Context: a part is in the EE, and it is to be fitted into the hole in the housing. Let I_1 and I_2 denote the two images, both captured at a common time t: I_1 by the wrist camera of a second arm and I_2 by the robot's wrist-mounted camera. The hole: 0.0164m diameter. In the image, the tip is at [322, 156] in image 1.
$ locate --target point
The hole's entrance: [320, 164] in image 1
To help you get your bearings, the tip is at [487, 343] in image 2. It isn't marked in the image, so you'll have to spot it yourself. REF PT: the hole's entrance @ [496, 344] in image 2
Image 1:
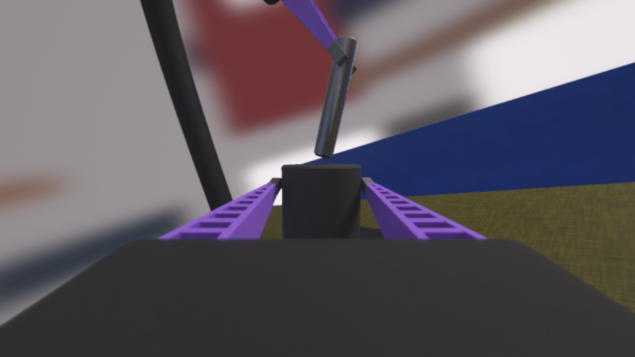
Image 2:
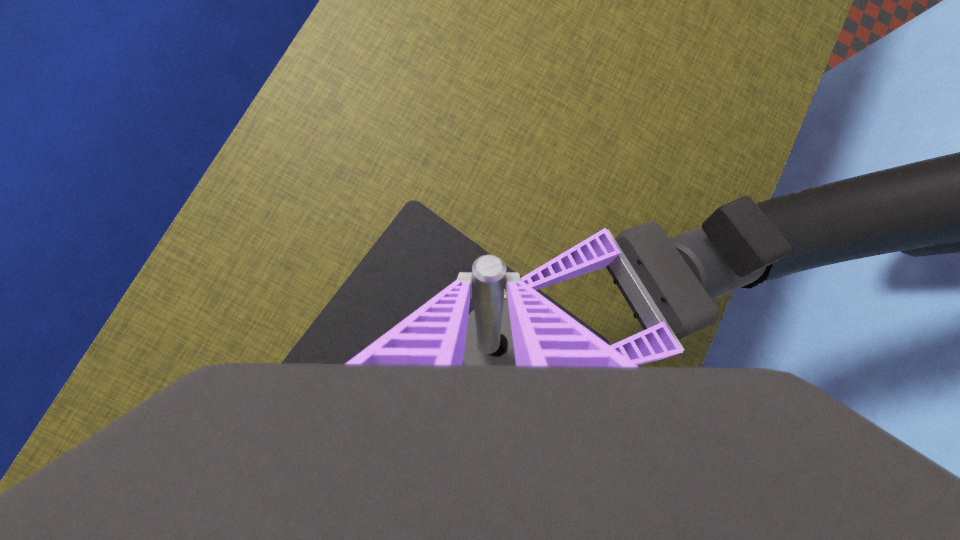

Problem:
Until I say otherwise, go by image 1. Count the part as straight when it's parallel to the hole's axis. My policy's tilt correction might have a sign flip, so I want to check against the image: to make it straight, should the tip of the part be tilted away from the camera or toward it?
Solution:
The tip should be tilted toward the camera.
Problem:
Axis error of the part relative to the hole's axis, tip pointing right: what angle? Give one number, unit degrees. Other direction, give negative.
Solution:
-12
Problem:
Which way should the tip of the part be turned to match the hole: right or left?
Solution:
Right
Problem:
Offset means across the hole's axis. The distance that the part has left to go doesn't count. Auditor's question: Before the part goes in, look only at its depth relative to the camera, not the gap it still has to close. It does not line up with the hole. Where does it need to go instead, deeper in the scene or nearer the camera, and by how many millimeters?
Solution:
Nearer the camera, 5.6 mm
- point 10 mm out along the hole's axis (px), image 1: [320, 152]
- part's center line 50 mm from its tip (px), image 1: [336, 94]
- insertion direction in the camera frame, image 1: [0.00, 0.99, 0.10]
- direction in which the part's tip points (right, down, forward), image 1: [-0.21, 0.96, 0.20]
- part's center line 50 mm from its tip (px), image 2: [488, 307]
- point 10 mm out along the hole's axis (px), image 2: [496, 341]
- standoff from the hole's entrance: 6.3 mm
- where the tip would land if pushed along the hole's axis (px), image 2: [487, 345]
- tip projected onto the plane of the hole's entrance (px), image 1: [322, 164]
